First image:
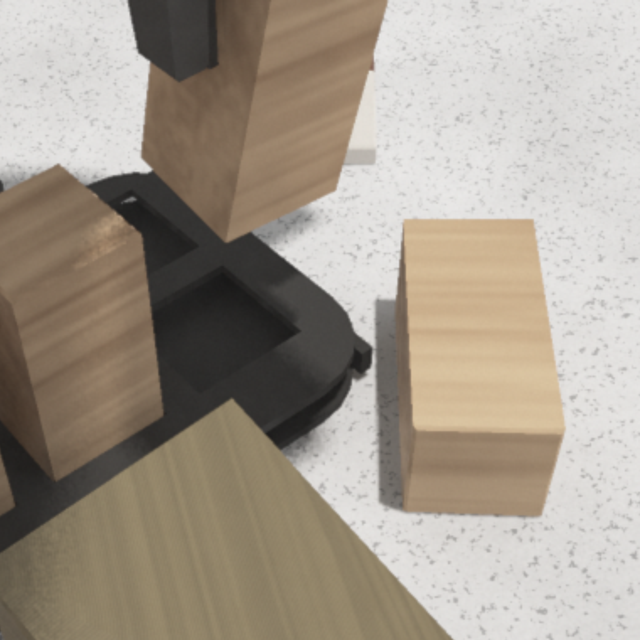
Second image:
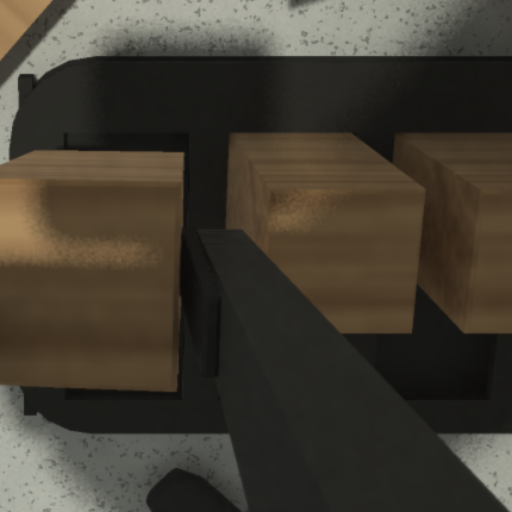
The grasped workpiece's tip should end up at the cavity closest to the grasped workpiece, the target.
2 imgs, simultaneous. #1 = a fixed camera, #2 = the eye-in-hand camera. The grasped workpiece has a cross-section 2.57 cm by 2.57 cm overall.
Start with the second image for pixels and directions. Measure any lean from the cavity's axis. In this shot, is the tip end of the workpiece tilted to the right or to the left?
It's tilted to the right.

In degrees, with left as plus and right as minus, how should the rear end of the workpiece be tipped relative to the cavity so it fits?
-6°

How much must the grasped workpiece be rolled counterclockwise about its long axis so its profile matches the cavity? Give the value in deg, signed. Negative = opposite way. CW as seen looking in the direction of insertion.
0

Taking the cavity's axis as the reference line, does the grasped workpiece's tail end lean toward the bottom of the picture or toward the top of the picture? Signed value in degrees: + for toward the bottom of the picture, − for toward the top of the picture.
-8

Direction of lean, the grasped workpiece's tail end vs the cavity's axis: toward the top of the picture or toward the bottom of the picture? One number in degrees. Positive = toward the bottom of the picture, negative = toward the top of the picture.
-8

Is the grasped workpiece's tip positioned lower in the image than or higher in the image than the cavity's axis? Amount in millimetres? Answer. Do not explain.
4.7 mm higher

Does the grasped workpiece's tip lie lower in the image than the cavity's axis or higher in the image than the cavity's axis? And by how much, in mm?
4.7 mm higher

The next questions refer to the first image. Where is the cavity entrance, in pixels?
(211, 326)

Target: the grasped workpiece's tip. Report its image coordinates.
(237, 176)

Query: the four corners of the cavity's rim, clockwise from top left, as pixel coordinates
(123, 321), (222, 264), (301, 331), (199, 393)

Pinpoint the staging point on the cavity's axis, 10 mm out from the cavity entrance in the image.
(209, 291)

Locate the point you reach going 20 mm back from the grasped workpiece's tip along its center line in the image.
(253, 88)

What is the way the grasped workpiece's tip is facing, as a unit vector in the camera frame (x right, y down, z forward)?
[-0.07, 0.61, 0.79]

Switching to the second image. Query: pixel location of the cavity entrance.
(126, 194)

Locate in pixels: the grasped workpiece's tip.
(108, 224)

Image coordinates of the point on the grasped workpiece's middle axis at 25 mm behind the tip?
(95, 246)

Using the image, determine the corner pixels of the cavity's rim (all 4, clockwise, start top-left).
(63, 132), (190, 132), (187, 253), (64, 253)

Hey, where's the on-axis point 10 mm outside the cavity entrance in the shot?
(128, 206)

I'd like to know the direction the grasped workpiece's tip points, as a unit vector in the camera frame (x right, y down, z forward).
[0.10, -0.13, 0.99]

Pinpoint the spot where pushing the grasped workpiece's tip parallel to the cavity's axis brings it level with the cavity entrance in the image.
(104, 172)

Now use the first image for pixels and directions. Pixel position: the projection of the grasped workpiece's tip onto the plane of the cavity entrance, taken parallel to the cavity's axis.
(243, 327)

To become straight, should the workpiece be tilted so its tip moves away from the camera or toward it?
It should be tilted so its tip moves toward the camera.

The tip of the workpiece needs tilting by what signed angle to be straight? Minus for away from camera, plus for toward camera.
+3°
